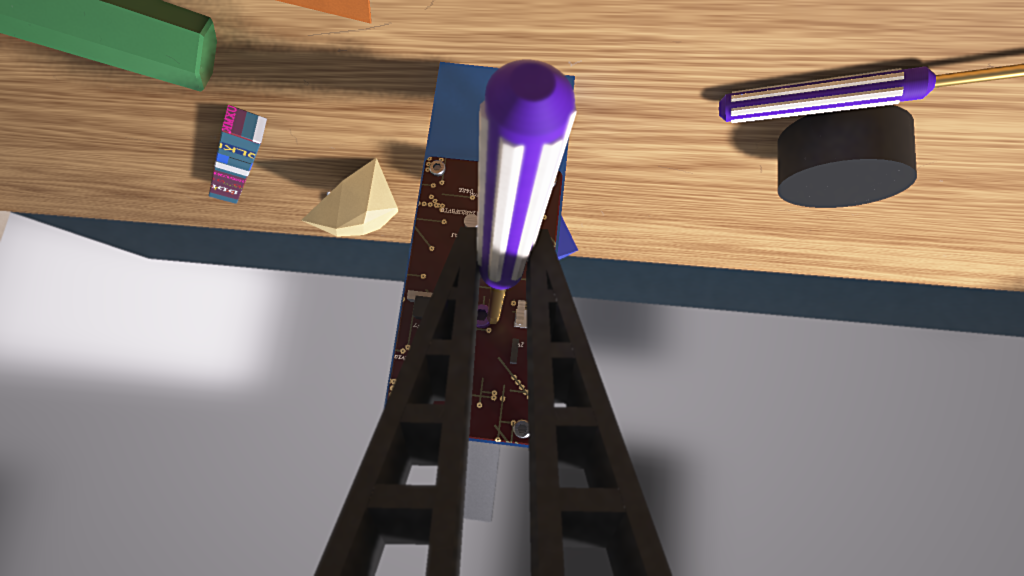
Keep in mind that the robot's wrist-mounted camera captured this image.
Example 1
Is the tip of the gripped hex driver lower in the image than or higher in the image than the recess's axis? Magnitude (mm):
lower, 1.6 mm

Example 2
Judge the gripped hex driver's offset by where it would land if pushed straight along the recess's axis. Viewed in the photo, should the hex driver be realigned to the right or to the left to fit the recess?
Left

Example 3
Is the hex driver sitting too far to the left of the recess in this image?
No

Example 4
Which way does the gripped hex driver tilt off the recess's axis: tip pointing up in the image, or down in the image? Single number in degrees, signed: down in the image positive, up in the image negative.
4

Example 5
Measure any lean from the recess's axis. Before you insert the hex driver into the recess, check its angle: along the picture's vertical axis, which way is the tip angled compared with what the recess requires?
Down

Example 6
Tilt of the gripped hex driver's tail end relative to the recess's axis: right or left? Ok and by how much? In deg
right, 4°

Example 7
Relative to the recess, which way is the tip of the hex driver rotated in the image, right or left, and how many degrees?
Left, 4 degrees
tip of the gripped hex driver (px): [492, 319]
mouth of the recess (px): [481, 314]
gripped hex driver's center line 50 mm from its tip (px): [499, 277]
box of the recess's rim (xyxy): [475, 309, 487, 320]
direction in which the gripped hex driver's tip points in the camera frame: [-0.07, 0.28, 0.96]

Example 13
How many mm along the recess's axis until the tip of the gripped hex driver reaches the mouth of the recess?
Unclear when looking along the axis: roughly 0 to 9 mm. A look from the side would settle it.
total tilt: 6°
